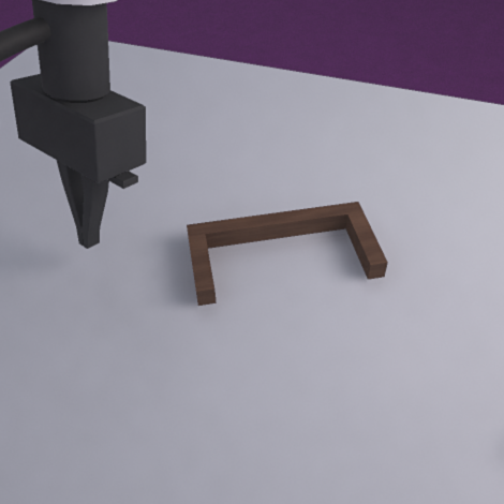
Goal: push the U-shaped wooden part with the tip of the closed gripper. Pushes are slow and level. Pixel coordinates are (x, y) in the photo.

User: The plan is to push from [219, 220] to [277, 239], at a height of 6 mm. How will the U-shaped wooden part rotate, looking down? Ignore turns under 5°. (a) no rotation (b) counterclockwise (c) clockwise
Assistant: b
